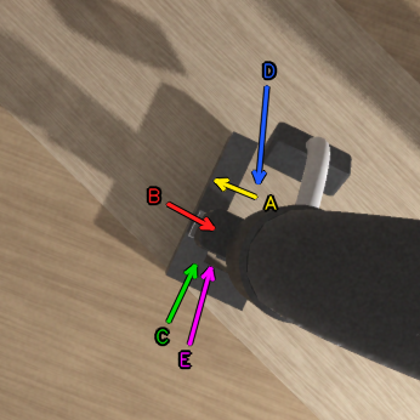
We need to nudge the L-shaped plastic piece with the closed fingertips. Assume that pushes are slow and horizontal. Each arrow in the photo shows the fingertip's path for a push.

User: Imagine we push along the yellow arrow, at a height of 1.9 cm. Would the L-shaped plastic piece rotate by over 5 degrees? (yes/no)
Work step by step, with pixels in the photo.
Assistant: The push goes from [255, 196] to [216, 180].
In the photo, it goes mostly left.
The center of mass is at [212, 229].
The push's line passes above the center of mass.
Pushing left, above the center of mass, turns it counterclockwise.
Answer: yes
